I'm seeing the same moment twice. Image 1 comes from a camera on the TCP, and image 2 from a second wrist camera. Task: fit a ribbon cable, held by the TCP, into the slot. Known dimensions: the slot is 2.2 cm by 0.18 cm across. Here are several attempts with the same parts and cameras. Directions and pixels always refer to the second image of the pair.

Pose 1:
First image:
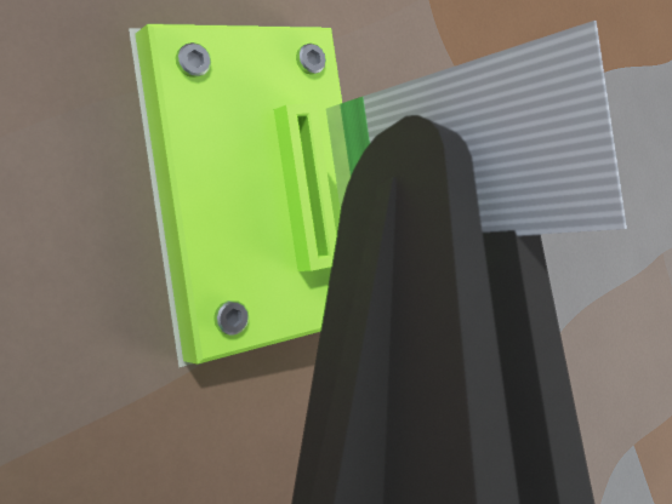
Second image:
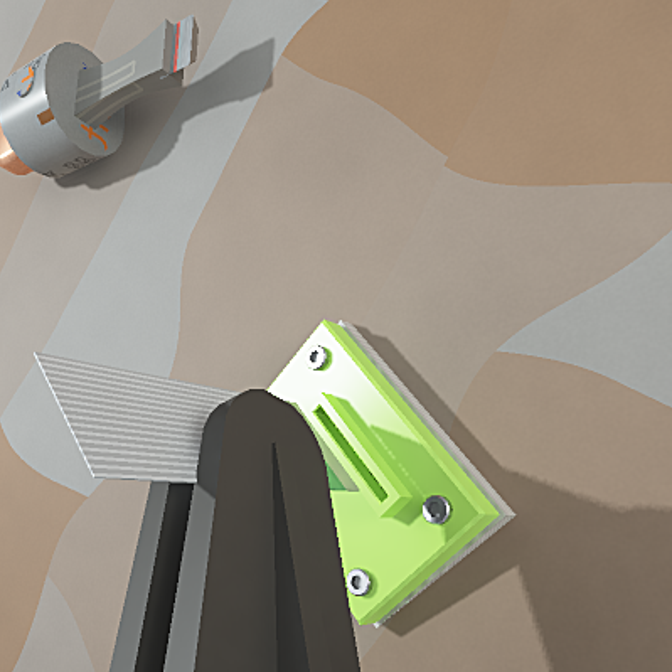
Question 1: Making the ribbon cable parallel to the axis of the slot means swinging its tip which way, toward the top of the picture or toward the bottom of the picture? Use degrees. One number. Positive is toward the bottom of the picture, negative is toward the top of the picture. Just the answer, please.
1

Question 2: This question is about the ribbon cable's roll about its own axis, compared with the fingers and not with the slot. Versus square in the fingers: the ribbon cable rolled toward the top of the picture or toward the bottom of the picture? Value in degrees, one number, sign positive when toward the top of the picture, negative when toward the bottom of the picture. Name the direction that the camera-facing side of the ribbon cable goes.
24

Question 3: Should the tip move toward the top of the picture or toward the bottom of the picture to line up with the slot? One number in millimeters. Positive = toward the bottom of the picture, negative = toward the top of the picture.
0.6

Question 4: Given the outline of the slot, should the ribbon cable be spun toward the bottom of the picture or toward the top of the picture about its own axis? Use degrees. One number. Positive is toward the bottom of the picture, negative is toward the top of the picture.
0

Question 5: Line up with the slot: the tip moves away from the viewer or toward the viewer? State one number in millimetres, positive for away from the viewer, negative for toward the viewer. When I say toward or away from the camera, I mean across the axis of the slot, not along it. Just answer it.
-0.3

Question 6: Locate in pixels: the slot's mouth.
(348, 451)

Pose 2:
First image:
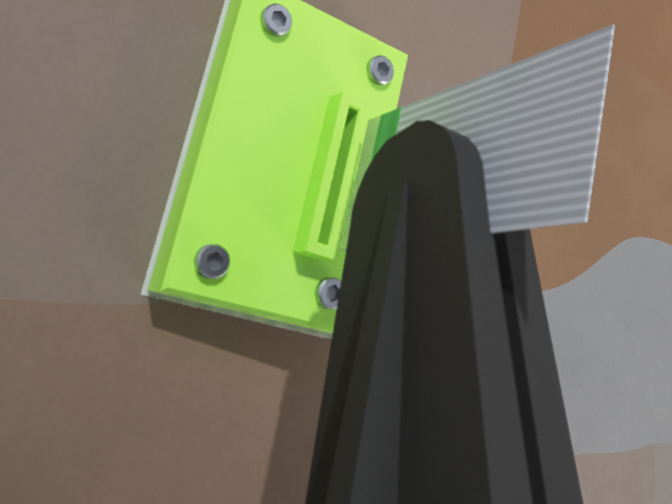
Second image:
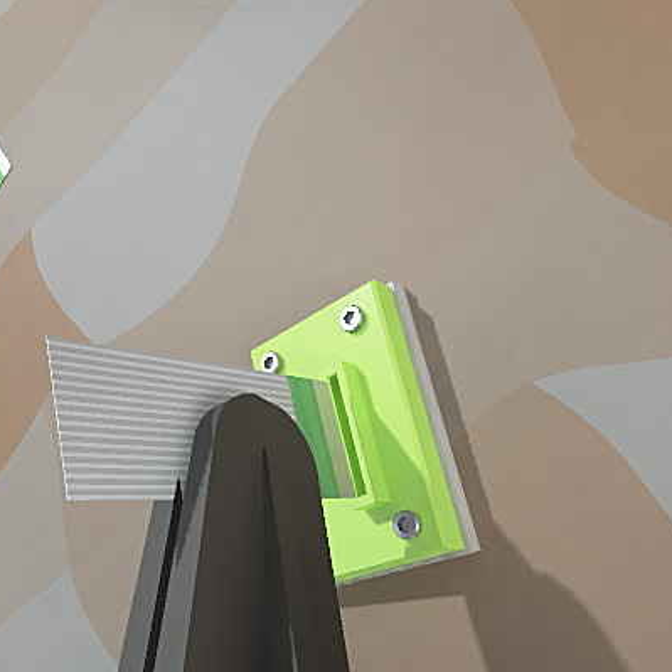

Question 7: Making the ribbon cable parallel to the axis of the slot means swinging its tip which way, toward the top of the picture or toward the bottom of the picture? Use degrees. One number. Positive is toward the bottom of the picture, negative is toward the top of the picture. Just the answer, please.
2

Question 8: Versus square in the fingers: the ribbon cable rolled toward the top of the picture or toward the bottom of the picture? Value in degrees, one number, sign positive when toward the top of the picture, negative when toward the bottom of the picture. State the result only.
0

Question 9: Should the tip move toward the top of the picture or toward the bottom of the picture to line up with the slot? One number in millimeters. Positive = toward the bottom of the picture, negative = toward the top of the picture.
-0.9

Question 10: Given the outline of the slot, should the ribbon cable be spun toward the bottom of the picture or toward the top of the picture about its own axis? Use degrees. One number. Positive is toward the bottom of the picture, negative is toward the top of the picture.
0

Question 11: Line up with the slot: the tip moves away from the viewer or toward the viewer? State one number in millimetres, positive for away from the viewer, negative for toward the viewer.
1.6

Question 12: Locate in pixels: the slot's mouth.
(346, 434)

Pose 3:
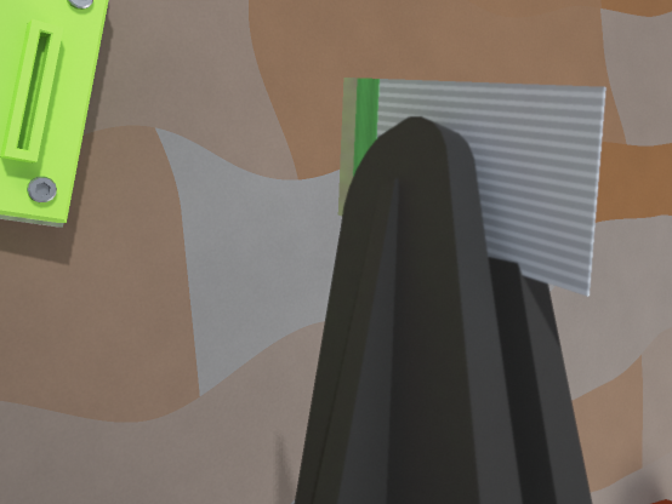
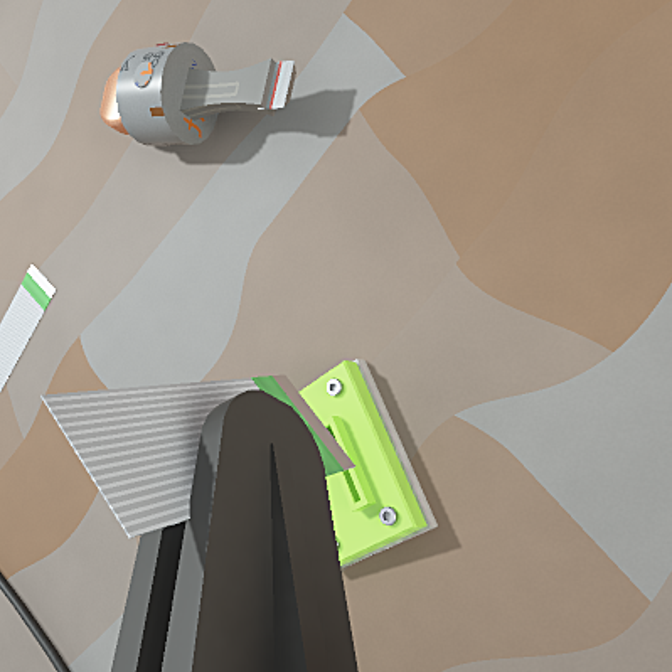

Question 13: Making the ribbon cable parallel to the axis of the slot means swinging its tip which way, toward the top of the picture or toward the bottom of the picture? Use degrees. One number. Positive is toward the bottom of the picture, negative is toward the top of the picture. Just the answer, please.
8

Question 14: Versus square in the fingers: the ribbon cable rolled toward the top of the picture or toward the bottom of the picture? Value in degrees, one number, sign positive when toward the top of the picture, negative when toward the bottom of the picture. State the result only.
19

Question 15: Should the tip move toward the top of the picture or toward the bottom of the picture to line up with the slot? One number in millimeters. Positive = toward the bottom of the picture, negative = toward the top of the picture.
8.8

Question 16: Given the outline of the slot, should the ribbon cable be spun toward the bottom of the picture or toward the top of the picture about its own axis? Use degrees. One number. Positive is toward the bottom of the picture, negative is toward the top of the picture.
12

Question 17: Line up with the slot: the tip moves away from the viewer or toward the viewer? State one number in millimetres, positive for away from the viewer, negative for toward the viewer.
32.6

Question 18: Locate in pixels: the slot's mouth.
(341, 463)

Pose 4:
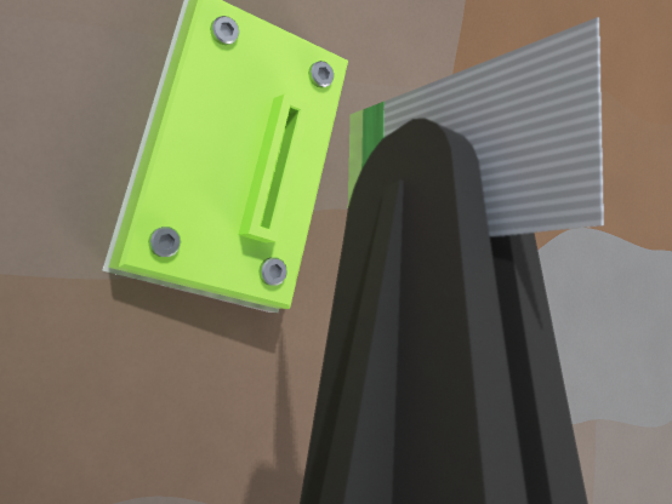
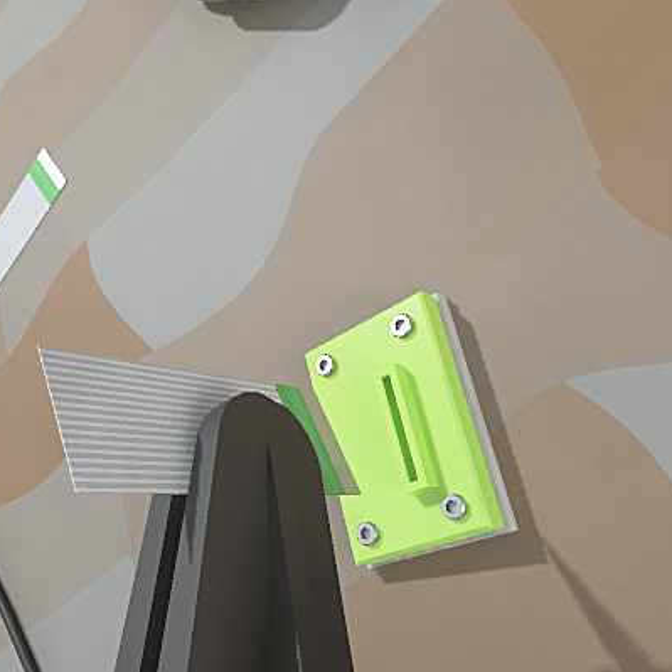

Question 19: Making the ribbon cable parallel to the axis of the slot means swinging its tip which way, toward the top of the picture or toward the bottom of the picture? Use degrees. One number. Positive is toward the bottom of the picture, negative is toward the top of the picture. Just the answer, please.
2

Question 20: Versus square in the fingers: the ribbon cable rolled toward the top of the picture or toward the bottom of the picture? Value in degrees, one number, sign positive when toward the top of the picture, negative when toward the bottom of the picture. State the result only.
12

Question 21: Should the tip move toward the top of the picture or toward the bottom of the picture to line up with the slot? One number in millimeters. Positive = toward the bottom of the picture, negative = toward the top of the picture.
-4.1

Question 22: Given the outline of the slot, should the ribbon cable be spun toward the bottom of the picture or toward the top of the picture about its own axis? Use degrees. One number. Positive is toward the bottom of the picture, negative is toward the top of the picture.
12

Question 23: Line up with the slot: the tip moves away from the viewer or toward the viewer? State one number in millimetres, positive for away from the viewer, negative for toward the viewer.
2.8

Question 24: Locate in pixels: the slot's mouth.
(398, 427)
